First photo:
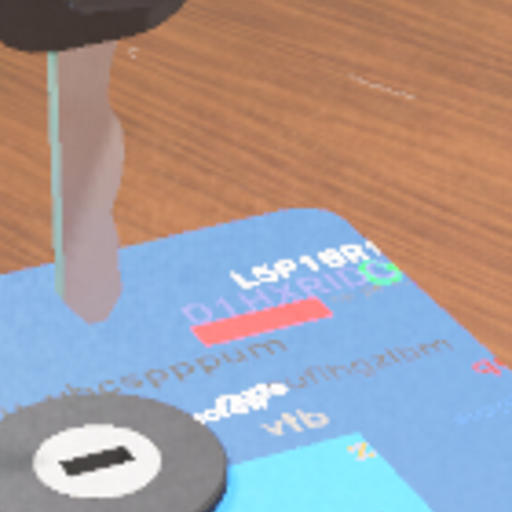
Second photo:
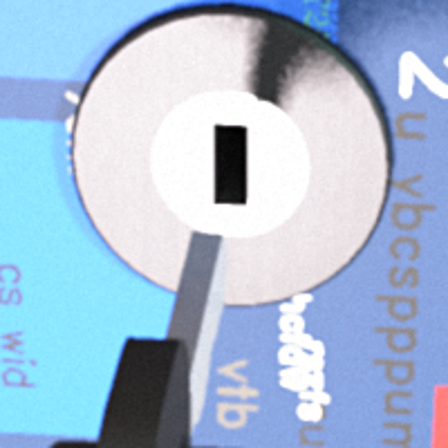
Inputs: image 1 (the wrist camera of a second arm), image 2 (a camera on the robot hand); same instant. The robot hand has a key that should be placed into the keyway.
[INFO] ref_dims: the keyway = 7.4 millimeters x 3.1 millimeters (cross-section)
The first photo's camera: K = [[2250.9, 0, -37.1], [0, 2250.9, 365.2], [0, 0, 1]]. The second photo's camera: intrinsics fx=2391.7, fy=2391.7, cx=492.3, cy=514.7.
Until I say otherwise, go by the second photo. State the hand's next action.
It's lined up and straight, so guide it straight in.
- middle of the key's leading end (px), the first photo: (92, 317)
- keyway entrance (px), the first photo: (97, 461)
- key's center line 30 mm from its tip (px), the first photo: (85, 29)
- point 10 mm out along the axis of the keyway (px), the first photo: (95, 377)
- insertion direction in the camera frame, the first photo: [0.05, 0.84, 0.53]
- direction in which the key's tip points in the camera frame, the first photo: [0.05, 0.84, 0.53]
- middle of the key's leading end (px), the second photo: (212, 254)
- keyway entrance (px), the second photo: (230, 165)
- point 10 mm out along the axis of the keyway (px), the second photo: (218, 216)
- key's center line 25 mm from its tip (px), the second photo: (173, 417)
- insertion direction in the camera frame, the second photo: [0.00, -0.53, 0.85]
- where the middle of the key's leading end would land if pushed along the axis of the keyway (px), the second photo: (233, 165)
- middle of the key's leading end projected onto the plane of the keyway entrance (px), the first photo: (96, 460)
